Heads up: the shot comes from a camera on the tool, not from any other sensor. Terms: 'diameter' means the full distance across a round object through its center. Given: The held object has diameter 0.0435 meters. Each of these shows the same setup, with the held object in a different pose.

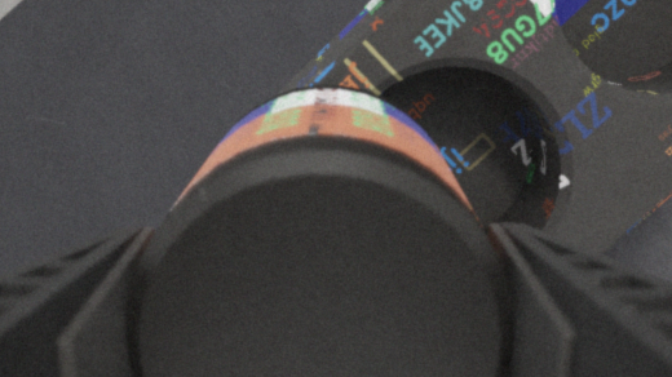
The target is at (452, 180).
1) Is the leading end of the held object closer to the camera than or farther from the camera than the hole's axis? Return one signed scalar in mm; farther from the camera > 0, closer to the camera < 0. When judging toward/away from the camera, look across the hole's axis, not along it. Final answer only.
-7.3
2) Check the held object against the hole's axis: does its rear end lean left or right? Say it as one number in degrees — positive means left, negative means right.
1
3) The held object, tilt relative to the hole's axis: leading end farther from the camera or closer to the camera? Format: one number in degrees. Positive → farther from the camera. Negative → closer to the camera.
0
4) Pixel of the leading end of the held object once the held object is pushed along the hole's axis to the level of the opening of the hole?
(328, 180)
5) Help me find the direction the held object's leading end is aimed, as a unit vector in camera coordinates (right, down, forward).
[-0.02, -0.27, 0.96]

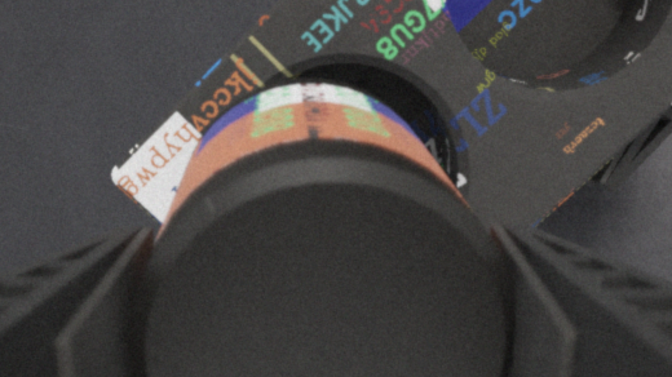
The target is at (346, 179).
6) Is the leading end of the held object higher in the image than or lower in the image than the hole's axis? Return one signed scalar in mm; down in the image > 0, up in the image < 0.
-0.4
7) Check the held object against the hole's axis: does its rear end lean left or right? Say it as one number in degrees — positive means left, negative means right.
-4
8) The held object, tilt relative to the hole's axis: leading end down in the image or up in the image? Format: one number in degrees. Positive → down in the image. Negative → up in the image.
-3
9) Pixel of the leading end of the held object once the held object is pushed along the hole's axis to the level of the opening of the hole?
(311, 177)
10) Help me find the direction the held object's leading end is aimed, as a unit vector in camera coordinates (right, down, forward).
[-0.10, -0.30, 0.95]

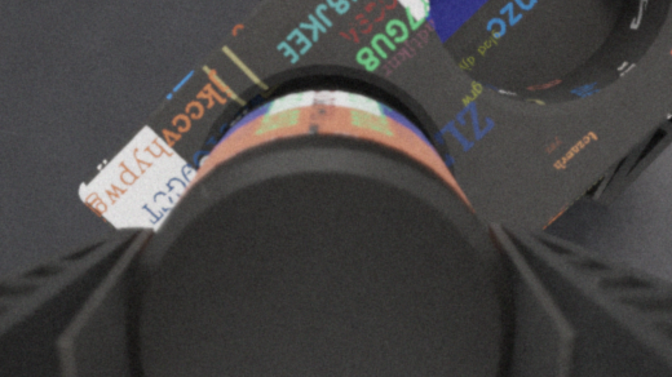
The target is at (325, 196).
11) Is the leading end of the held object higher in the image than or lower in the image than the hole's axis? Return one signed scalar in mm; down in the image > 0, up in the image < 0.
0.0
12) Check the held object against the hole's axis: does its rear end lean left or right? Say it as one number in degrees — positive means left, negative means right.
0
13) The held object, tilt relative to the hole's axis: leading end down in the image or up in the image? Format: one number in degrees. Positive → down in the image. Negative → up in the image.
0
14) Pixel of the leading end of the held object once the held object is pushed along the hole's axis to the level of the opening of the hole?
(325, 196)
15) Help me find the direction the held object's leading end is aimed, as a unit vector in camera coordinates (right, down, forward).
[-0.04, -0.26, 0.96]

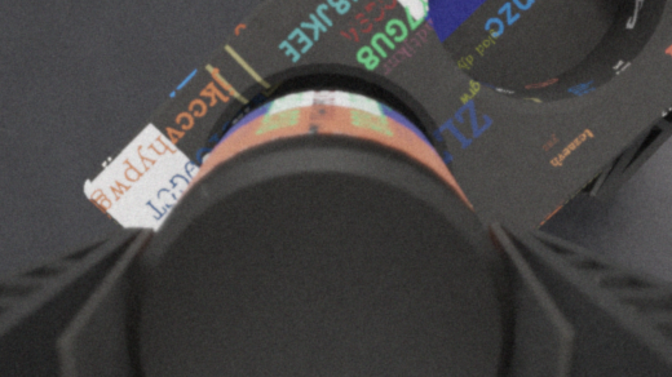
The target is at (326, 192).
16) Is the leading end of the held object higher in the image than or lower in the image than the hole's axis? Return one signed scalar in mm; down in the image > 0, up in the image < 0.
0.0
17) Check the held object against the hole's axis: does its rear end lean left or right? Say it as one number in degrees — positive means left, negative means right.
0
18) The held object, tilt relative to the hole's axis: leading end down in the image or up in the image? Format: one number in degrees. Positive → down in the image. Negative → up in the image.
0
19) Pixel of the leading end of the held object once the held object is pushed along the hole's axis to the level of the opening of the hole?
(325, 192)
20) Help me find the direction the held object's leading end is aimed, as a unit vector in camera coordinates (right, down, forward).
[-0.04, -0.26, 0.96]

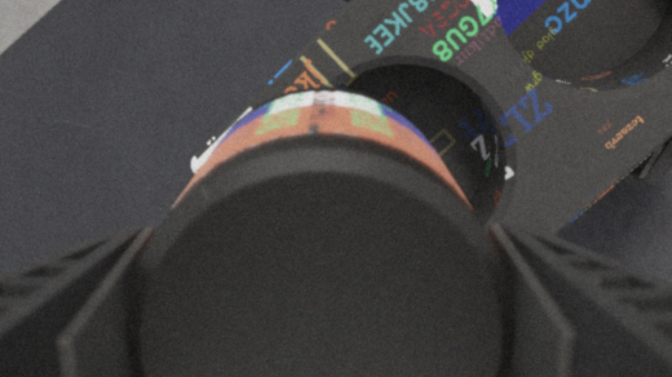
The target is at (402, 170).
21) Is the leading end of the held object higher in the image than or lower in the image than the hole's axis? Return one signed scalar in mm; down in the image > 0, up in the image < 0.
-0.2
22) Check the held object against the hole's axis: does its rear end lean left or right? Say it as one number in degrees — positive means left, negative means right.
-3
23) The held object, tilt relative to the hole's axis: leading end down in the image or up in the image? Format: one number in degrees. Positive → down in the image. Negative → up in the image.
0
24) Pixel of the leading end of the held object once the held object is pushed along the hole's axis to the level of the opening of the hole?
(333, 169)
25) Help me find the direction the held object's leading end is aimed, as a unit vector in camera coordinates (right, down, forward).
[-0.04, -0.26, 0.96]

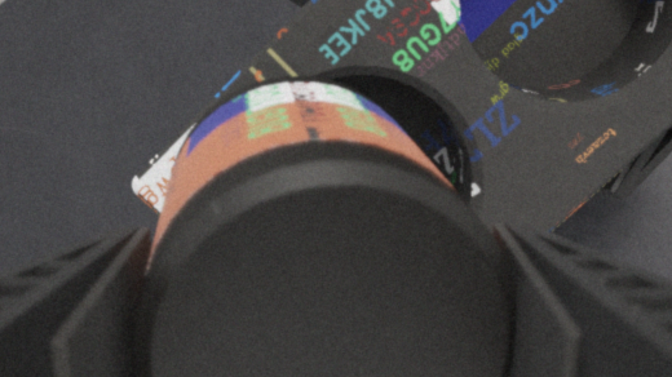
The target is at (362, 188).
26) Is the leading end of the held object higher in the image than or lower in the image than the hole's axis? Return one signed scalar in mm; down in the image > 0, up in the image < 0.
-3.4
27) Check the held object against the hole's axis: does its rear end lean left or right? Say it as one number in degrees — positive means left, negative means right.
-7
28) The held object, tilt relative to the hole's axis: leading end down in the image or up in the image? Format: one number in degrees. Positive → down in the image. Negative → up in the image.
-4
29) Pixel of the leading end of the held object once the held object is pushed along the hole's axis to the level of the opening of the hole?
(299, 172)
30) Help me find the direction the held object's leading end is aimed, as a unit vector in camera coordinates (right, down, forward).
[-0.16, -0.32, 0.94]

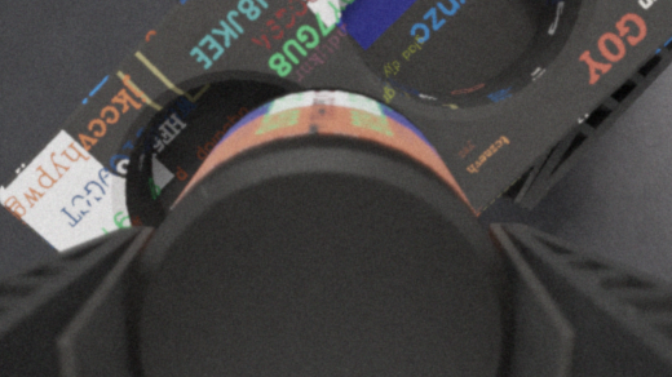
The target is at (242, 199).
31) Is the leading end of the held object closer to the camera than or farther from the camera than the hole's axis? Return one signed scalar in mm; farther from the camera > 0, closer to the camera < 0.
-4.8
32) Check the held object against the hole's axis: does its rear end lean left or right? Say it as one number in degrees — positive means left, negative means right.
0
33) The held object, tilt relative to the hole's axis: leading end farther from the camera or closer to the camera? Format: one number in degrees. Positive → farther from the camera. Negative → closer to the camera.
0
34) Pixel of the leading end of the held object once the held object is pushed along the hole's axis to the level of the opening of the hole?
(325, 193)
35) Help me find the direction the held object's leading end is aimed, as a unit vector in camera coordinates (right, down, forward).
[-0.04, -0.26, 0.96]

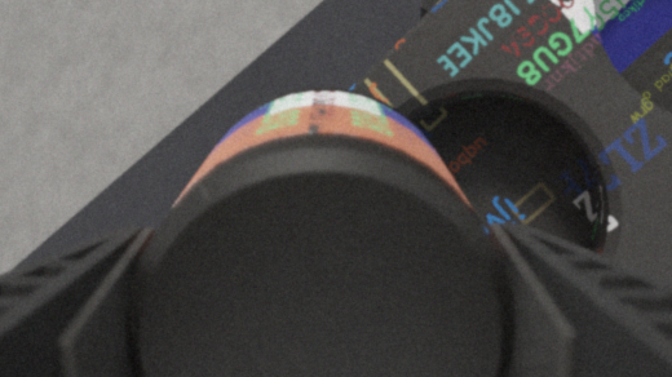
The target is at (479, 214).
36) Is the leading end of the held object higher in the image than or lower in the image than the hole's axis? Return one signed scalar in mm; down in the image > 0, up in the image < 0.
-1.5
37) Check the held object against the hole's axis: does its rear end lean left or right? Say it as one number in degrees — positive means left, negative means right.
-14
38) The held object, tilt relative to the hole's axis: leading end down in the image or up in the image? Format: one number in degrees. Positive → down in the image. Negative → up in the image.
-10
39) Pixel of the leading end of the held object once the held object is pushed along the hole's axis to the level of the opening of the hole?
(335, 203)
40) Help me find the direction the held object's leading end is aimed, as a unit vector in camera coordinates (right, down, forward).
[-0.04, -0.26, 0.96]
